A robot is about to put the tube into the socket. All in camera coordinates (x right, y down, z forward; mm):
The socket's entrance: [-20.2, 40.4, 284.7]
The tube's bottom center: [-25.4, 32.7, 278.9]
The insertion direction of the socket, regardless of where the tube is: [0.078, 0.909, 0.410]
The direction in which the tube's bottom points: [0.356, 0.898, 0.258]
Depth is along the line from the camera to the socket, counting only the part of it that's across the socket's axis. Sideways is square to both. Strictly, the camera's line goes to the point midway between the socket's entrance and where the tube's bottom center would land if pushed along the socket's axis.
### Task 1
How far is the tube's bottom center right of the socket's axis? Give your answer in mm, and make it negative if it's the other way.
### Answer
-4.7
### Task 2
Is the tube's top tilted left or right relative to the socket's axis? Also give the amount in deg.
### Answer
Left, 15°
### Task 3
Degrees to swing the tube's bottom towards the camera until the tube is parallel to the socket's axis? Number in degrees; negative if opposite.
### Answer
-10
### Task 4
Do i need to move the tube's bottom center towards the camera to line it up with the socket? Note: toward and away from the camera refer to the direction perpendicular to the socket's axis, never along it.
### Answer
No
